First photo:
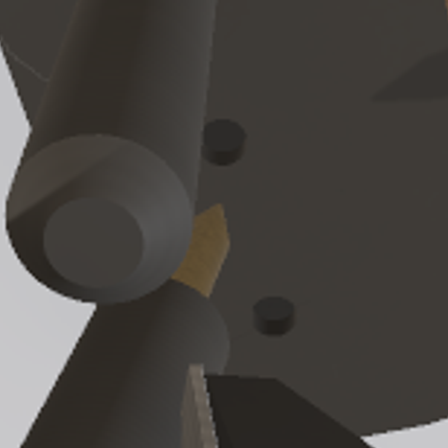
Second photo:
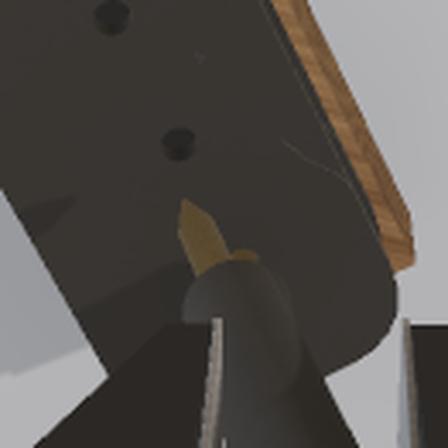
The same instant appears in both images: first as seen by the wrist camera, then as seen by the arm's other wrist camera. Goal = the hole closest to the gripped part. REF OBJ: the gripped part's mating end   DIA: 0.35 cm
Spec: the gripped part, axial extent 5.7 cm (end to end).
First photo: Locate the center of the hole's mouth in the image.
(222, 142)
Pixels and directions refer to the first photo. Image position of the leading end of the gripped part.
(218, 207)
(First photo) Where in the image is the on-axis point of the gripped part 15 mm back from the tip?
(170, 314)
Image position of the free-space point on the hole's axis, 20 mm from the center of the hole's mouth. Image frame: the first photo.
(212, 269)
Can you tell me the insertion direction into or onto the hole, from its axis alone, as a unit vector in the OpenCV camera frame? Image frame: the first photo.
[0.12, -0.55, 0.83]
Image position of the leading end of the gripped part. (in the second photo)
(184, 201)
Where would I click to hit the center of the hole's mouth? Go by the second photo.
(179, 144)
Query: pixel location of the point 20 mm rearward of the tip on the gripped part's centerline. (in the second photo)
(236, 317)
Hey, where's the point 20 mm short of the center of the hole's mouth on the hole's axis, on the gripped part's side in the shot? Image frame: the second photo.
(191, 254)
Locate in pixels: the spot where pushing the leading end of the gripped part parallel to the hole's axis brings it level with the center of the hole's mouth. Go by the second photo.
(178, 144)
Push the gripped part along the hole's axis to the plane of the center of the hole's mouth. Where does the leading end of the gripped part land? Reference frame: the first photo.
(223, 142)
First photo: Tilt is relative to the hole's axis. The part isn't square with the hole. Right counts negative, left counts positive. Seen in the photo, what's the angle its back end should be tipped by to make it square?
-9°
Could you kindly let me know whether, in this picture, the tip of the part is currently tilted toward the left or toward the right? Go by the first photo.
The tip is tilted toward the right.
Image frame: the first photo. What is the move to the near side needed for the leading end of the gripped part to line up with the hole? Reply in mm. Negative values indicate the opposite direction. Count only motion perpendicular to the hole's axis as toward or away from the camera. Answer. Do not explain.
0
